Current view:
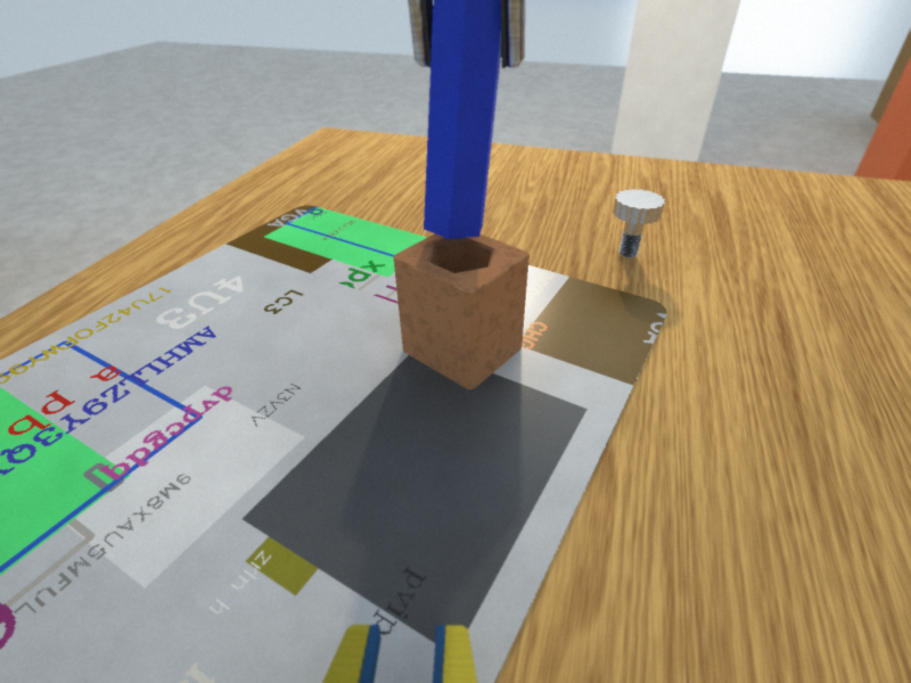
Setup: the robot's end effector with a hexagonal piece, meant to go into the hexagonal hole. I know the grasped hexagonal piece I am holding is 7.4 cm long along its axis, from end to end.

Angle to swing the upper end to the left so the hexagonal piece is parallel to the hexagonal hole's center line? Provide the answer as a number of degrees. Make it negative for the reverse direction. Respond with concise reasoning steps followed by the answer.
Tip at (453, 227)
50 mm back along its center line: (464, 80)
If it were straight, that would be at (451, 82)
The difference has a component of 14.1 px to the right
At about 3.12 px/mm, that's 14.1 / 3.12 = 4.5 mm
Its upper end leans asin(4.5 / 50) = 5° that way, so its tip points to the left
Answer: 5
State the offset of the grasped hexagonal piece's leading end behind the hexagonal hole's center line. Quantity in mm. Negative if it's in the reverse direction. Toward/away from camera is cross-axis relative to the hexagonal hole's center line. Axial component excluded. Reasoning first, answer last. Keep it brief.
Tip at (453, 227), hexagonal hole at (461, 254)
Gap along the axis ≈ 5.3 mm
Pushed straight in, it lands at (454, 240)
Its miss has a component of 14.8 px away from the viewer
Scale that way ≈ 1.3 px/mm
Offset = 14.8 / 1.3 = 11.4 mm
Answer: 11.4
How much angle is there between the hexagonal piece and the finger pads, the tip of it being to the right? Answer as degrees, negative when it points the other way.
-6
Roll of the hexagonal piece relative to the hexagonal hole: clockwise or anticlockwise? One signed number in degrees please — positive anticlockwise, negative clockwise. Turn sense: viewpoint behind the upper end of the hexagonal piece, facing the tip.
2
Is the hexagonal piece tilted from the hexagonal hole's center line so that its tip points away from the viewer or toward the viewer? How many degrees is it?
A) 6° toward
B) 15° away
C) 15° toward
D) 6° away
A
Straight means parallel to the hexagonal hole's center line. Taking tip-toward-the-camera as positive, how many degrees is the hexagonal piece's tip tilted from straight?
6 degrees
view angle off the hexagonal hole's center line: 61°
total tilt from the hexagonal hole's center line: 8°
